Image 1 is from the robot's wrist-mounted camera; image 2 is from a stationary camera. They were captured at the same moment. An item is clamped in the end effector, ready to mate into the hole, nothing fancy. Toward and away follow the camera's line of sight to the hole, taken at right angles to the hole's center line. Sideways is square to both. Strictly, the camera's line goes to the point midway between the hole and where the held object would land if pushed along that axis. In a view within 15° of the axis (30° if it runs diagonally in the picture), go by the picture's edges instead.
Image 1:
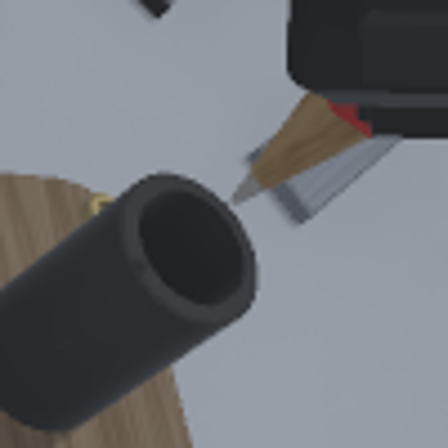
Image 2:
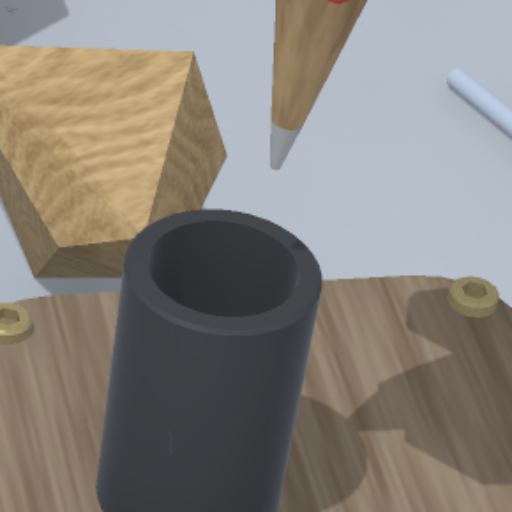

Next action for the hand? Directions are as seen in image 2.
Tilt the item's tail end 4° left, pivoting on its leading end. Move the item 3 mm left and 2 mm closer to the camera. Then guide it straight in.
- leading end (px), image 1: [234, 200]
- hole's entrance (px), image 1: [192, 246]
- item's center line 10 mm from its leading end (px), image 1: [287, 155]
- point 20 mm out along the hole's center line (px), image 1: [305, 164]
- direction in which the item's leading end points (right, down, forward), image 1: [-0.65, 0.50, 0.57]
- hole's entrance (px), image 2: [223, 267]
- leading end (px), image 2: [275, 166]
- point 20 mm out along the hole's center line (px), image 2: [250, 102]
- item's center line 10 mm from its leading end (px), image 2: [297, 82]
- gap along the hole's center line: 12 mm
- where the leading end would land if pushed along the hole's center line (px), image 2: [258, 262]
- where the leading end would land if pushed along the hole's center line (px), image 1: [168, 249]
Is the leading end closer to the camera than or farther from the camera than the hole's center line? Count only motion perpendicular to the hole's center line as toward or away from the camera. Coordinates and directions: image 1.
closer
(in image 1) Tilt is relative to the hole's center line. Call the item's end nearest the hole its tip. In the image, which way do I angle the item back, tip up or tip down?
Tip up
